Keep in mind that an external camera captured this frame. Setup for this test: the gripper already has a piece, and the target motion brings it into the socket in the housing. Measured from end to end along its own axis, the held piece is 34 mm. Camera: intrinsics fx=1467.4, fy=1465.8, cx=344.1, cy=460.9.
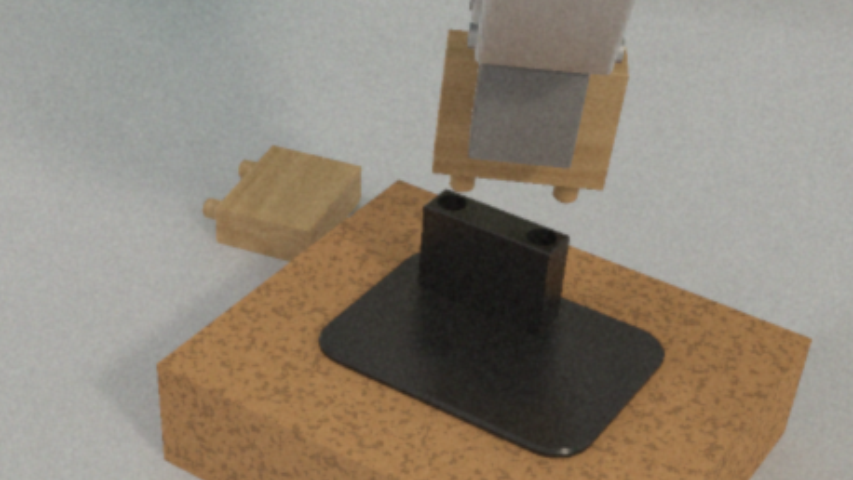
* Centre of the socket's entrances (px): (496, 219)
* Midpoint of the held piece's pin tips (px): (513, 192)
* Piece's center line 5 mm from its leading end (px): (516, 172)
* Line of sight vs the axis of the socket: 58°
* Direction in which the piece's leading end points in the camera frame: [-0.06, 0.69, 0.72]
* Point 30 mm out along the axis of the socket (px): (509, 93)
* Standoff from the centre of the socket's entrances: 3.8 mm
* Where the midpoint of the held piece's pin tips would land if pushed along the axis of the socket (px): (511, 207)
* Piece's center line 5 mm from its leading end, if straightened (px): (515, 172)

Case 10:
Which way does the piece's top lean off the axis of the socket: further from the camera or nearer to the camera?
Nearer

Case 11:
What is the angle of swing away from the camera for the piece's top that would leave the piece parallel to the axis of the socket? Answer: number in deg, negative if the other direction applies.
4

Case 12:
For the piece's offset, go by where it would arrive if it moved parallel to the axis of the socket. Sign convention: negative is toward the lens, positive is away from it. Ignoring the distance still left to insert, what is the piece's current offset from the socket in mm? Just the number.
5.6

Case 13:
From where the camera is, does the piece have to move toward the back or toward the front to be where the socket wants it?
front

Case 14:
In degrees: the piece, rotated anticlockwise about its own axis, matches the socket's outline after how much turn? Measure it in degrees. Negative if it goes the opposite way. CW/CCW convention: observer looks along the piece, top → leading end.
-30

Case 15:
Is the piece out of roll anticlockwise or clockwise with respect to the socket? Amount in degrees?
30° anticlockwise

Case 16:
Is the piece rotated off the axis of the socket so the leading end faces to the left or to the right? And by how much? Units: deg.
3° left

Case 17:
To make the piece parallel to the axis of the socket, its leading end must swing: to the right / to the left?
Right
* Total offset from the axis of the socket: 6.3 mm
